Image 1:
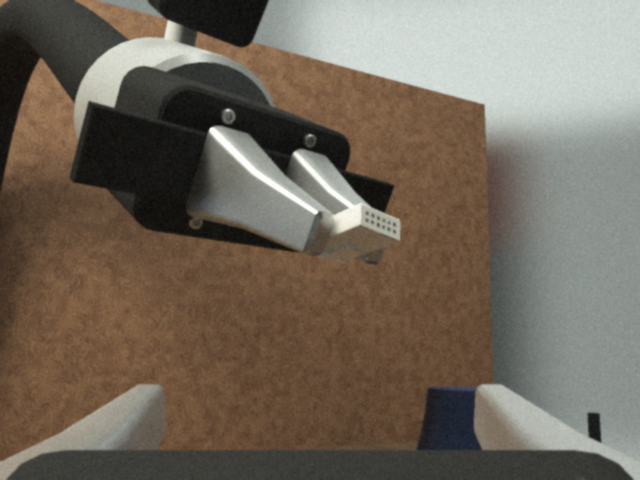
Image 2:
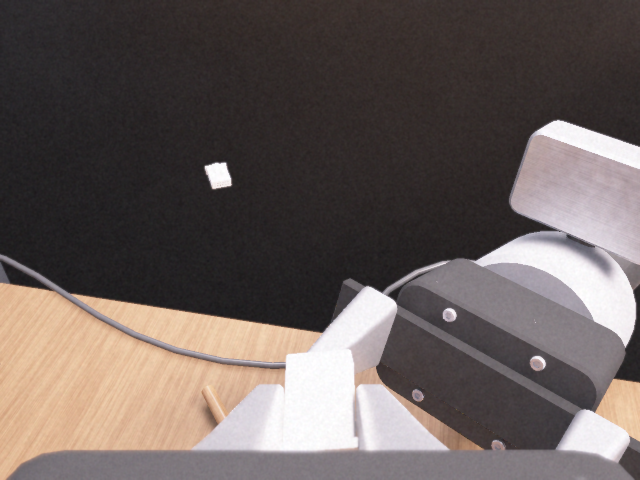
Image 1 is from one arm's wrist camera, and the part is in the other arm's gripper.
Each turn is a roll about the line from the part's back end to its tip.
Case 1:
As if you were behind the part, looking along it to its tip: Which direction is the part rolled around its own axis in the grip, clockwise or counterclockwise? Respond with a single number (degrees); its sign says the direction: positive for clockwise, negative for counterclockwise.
-9
